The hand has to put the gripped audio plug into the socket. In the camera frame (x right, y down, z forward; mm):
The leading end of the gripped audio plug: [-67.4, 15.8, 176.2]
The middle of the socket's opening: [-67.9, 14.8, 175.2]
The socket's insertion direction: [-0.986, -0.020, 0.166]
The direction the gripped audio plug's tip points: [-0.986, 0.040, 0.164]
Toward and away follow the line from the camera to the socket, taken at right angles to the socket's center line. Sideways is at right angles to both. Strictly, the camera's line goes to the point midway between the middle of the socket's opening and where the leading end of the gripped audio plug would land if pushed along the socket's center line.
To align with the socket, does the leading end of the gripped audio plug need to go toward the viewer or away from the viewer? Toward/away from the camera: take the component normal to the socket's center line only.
Toward

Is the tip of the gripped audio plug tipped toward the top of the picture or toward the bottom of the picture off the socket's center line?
Down

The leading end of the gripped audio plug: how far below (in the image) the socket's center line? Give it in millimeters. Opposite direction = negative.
0.8
